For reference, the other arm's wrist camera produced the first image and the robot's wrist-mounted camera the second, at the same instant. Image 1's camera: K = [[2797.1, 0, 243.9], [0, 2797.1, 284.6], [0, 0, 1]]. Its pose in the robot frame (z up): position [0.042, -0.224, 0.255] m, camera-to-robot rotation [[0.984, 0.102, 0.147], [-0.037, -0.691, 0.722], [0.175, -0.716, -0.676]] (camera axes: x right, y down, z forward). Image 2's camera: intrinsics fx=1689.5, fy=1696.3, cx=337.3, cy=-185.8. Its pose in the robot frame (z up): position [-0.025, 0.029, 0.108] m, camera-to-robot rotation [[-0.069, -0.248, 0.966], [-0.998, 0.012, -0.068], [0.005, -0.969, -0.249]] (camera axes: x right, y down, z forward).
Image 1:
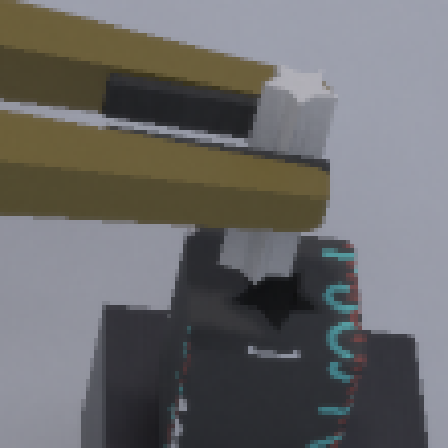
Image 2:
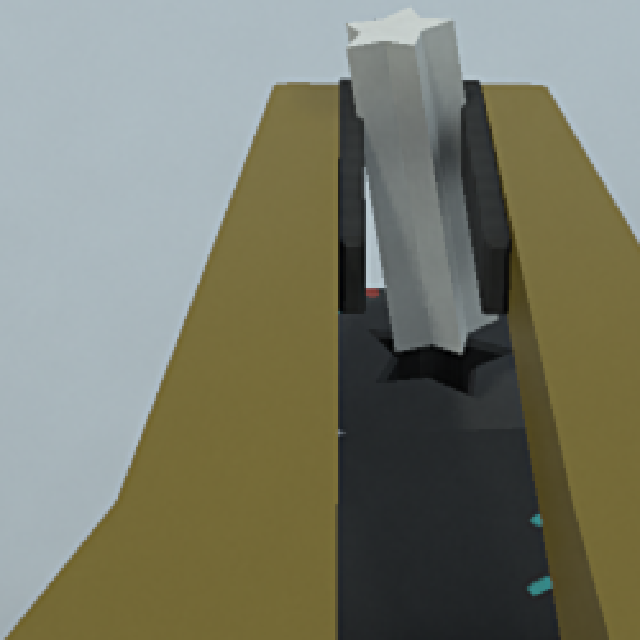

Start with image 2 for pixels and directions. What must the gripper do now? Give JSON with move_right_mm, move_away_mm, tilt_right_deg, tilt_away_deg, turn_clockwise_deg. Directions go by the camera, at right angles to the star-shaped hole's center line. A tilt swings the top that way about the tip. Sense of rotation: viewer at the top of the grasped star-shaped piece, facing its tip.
{"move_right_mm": -0.3, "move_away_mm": 3.3, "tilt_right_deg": 9, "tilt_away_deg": -1, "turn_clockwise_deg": -4}
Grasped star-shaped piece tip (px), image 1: [253, 263]
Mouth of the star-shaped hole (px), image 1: [274, 293]
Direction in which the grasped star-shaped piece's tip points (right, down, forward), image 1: [-0.21, 0.81, 0.55]
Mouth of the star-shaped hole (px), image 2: [436, 353]
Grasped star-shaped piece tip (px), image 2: [440, 327]
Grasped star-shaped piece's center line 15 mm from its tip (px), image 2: [412, 147]
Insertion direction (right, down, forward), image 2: [-0.01, 0.97, 0.25]
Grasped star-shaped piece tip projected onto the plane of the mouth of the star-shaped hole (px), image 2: [439, 376]
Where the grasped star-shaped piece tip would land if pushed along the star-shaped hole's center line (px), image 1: [247, 289]
